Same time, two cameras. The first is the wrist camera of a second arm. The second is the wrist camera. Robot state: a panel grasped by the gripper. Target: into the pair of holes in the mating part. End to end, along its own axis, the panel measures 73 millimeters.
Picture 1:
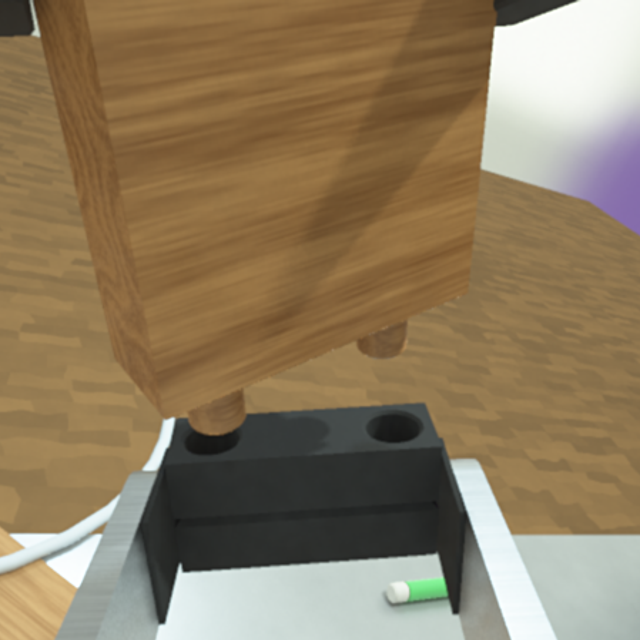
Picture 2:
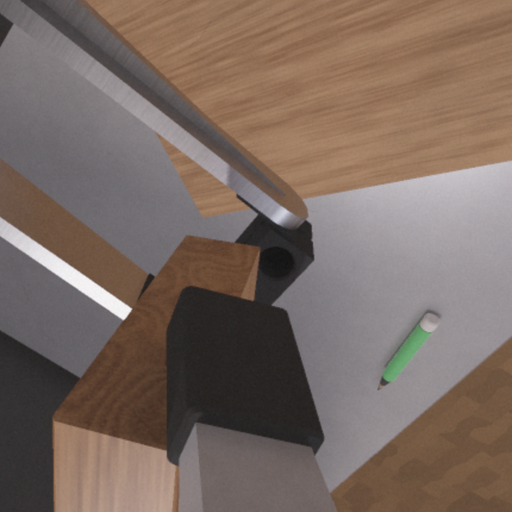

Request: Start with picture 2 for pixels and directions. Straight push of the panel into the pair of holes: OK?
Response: Not yet. Tilt the panel's tail end 6° to the right and 4° away from the viewer, pivoting on its tip. Twist it 31° clockwise, as seen from its tail end. Move the panel 3.8 mm to the right and 1.3 mm away from the viewer. Then slide it straight in.

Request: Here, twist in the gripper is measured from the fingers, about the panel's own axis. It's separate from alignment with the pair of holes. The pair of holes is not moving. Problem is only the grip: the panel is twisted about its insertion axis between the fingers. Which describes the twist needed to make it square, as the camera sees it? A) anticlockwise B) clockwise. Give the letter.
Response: B

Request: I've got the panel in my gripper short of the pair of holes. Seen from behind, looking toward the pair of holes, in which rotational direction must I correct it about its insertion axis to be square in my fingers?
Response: Clockwise
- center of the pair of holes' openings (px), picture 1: (302, 431)
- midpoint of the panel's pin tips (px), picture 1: (305, 380)
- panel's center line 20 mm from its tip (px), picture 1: (299, 261)
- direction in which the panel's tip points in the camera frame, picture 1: [0.03, 0.84, 0.55]
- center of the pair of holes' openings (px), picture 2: (240, 302)
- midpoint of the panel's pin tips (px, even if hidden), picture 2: (221, 320)
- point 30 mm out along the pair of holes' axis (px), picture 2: (229, 375)
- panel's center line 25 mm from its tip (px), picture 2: (197, 378)
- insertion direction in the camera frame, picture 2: [0.19, -0.40, 0.90]
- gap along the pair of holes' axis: 11.7 mm
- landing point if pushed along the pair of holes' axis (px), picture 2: (226, 295)
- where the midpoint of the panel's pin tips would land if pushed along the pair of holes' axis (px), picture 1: (308, 445)
